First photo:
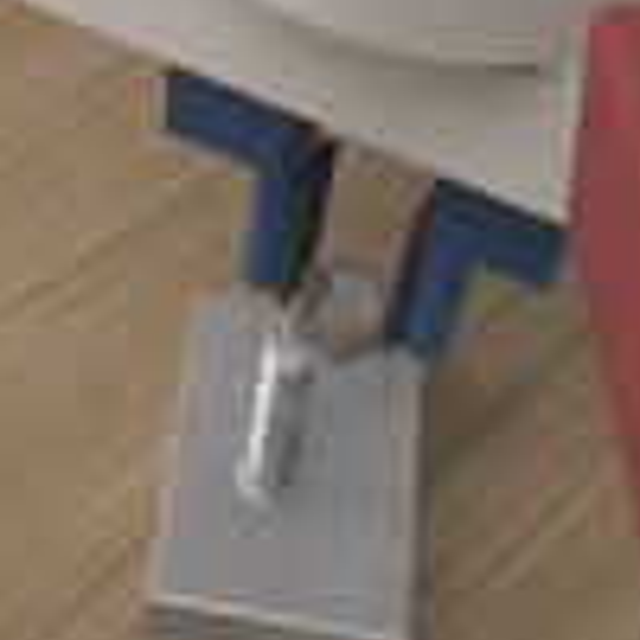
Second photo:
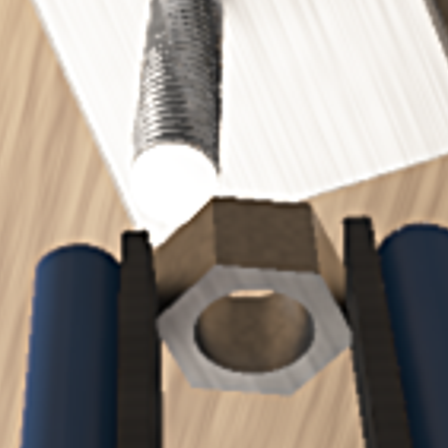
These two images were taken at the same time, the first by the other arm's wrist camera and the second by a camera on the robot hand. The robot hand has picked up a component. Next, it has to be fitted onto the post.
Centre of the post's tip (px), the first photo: [293, 346]
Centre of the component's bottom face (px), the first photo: [339, 323]
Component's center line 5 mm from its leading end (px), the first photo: [344, 304]
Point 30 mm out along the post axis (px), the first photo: [326, 194]
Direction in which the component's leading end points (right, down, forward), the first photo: [-0.05, 0.63, 0.77]
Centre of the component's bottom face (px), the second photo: [248, 256]
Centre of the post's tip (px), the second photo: [174, 184]
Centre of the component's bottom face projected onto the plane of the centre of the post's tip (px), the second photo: [247, 189]
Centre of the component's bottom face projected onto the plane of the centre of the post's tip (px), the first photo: [329, 365]

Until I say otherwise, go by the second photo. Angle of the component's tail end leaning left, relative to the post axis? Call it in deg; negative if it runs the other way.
-3

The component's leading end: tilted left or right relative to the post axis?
Left

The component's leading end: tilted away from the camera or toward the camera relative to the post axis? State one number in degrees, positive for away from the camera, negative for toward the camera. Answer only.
-13

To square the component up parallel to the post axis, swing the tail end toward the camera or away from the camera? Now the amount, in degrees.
Toward, 13 degrees
